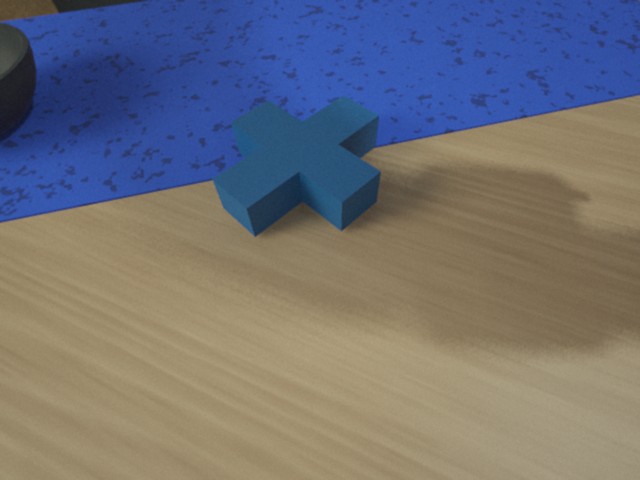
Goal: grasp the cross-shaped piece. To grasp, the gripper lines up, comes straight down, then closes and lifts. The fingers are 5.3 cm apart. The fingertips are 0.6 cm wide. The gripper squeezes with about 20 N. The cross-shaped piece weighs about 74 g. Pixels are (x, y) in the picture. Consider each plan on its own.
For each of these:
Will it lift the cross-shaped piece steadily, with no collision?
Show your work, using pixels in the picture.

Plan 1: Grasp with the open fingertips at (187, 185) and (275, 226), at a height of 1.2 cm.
Way in: clear.
The fingers overlap it by 0.9 cm from their tips.
They meet a corner or a slope.
That's too steep for friction to hold.
Answer: No.

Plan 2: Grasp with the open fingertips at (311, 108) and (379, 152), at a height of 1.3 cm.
Way in: clear.
The fingers overlap it by 0.8 cm from their tips.
Width at the pads: 2.5 cm
Once gripped, the pads press on it head-on.
Weight: about 74 g
Center of mass: (302, 161), 3.1 cm horizontally from the middle of where it's gripped
The pads can hold that.
Answer: Yes.

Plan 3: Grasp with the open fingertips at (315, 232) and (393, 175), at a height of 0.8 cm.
Way in: clear.
The fingers overlap it by 1.3 cm from their tips.
Width at the pads: 2.6 cm
Once gripped, the pads press on it head-on.
Weight: about 74 g
Center of mass: (302, 161), 3.9 cm horizontally from the middle of where it's gripped
The pads can hold that.
Answer: Yes.

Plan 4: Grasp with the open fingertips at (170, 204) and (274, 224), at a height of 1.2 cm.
Way in: clear.
The fingers overlap it by 0.9 cm from their tips.
They only catch its edge, so the first finger pushes it aside.
Answer: No.

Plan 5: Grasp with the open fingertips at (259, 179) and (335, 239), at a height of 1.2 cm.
Way in: a finger hits the cross-shaped piece at (251, 168).
Answer: No.

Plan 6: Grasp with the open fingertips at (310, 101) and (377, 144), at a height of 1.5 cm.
Way in: clear.
The fingers overlap it by 0.7 cm from their tips.
Width at the pads: 2.6 cm
Once gripped, the pads press on it about 5° from head-on.
Weight: about 74 g
Center of mass: (302, 161), 3.4 cm horizontally from the middle of where it's gripped
The pads can hold that.
Answer: Yes.

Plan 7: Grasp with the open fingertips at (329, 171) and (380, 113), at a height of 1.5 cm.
Way in: a finger hits the cross-shaped piece at (333, 164).
Answer: No.
